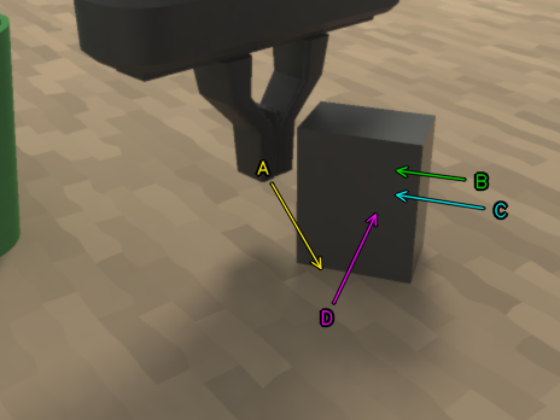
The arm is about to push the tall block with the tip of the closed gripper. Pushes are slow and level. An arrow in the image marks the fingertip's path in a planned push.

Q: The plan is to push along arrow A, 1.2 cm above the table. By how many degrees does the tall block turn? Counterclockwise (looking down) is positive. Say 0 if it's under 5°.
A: 53
